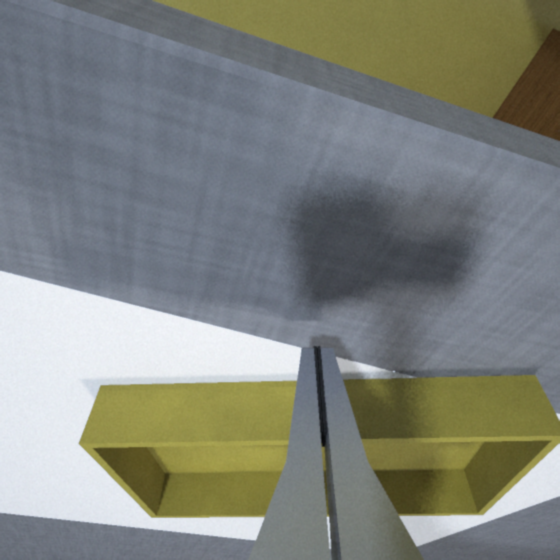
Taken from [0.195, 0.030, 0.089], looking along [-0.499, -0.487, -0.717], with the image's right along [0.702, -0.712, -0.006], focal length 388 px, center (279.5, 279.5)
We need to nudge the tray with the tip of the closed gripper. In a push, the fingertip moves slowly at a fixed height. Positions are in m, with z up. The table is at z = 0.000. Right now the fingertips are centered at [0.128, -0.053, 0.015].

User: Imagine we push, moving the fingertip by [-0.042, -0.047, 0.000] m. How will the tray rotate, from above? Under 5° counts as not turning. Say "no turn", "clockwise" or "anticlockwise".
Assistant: no turn

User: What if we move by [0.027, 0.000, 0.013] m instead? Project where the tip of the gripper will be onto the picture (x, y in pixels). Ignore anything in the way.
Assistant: [393, 355]

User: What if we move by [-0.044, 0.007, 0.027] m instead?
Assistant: [206, 470]

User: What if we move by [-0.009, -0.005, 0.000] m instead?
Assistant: [307, 371]

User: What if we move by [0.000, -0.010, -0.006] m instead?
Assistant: [334, 352]

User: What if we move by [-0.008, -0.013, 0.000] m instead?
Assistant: [324, 379]

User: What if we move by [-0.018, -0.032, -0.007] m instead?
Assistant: [333, 390]
